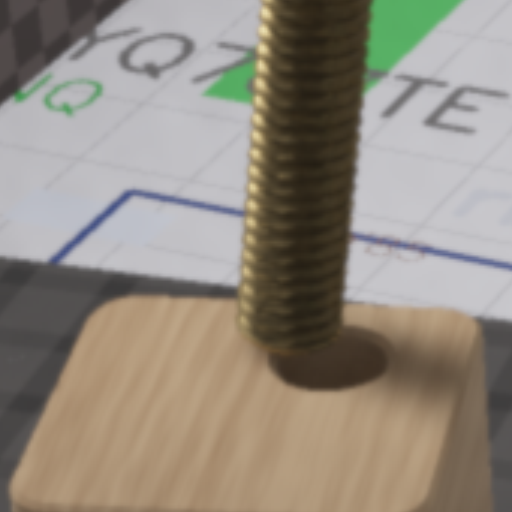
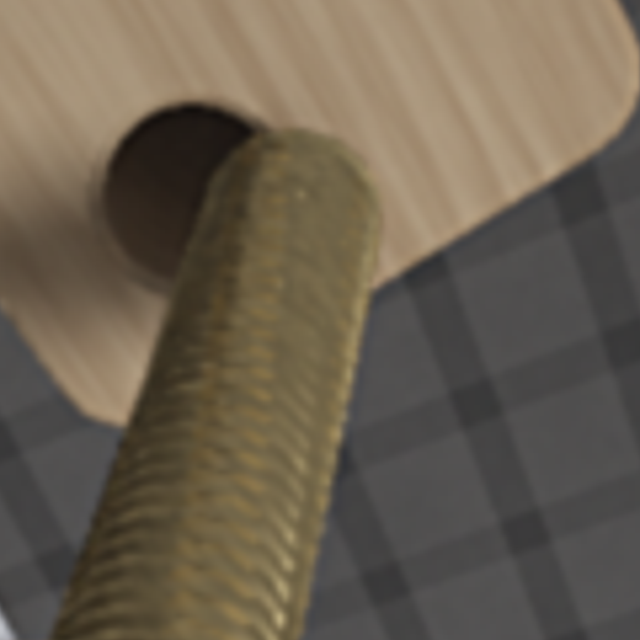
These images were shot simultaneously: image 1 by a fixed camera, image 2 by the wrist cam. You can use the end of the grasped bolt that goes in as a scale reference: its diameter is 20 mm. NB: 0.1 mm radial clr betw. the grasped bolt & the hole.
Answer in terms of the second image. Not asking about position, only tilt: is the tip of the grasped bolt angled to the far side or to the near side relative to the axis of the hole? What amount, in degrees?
5° to the near side
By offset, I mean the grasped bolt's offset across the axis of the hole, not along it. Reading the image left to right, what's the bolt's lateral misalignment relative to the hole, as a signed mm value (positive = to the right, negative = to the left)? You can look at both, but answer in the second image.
+11.6 mm
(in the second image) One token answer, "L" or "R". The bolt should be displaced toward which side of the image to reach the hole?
L
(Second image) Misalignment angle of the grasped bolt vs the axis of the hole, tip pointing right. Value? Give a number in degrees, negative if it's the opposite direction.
7
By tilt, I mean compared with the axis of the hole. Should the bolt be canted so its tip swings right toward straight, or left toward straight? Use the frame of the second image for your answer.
Left
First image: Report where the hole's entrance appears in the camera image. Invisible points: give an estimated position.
[331, 357]
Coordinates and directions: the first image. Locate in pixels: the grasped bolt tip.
[288, 328]
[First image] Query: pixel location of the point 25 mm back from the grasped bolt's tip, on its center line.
[298, 210]
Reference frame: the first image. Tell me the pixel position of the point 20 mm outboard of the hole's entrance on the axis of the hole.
[323, 261]
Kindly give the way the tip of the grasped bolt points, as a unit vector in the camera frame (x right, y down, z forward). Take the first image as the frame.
[-0.10, 0.85, 0.52]
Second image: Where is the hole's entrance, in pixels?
[191, 199]
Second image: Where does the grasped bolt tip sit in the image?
[296, 213]
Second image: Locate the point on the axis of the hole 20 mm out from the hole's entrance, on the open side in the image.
[184, 265]
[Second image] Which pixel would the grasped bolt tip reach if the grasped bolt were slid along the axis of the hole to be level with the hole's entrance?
[296, 208]
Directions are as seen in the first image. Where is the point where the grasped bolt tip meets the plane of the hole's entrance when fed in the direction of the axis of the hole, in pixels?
[289, 335]
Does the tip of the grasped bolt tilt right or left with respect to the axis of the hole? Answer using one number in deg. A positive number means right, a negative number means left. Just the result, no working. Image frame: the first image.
-8
